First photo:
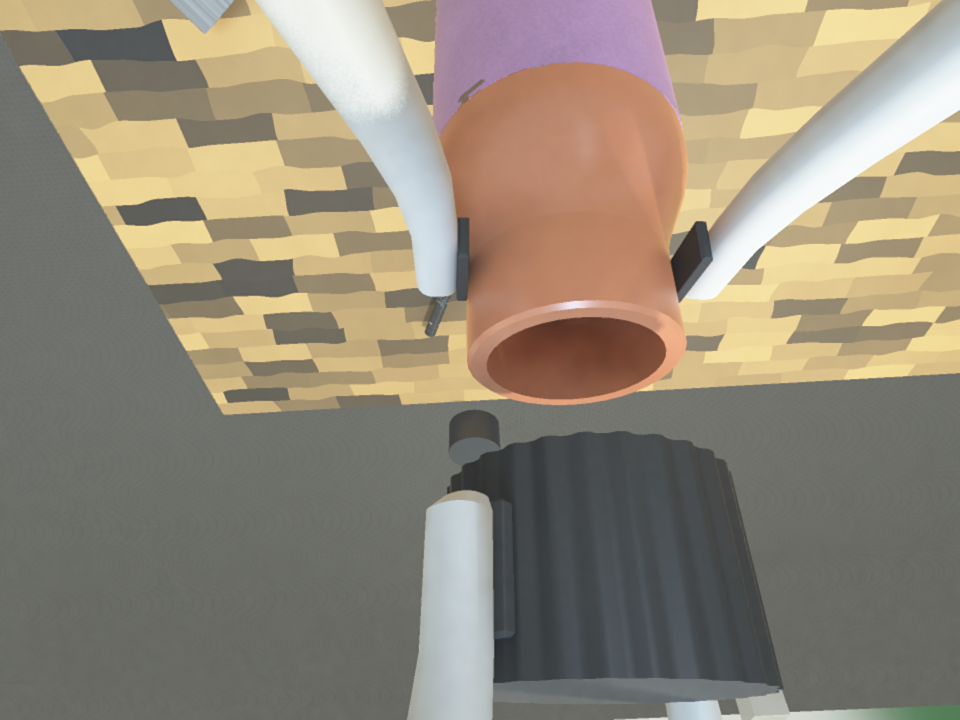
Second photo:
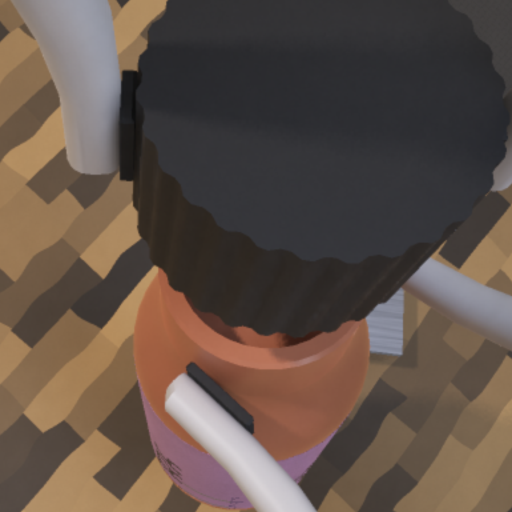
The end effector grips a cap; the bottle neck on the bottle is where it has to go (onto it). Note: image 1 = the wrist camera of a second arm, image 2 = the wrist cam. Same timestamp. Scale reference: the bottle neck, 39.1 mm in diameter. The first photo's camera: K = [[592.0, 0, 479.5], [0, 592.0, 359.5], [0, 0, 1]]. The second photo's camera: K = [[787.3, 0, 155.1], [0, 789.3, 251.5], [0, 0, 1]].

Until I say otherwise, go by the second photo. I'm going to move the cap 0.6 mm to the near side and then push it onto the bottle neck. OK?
No. Tilt the cap's tail end 5° left, pivoting on its leading end. Then make that move, and push it straight on.

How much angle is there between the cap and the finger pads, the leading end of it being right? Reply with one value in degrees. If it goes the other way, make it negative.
0
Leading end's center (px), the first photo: [584, 492]
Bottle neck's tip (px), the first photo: [574, 363]
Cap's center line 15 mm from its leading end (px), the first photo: [594, 588]
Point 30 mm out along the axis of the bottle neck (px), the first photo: [592, 532]
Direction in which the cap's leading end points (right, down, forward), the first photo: [0.00, -0.84, 0.55]
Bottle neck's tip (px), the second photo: [265, 263]
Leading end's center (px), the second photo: [278, 196]
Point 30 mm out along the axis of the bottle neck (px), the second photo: [283, 177]
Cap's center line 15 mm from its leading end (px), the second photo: [299, 146]
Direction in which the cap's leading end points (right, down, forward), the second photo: [-0.04, 0.38, 0.92]
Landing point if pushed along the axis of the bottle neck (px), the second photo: [265, 260]
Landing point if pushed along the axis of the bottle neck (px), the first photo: [572, 364]
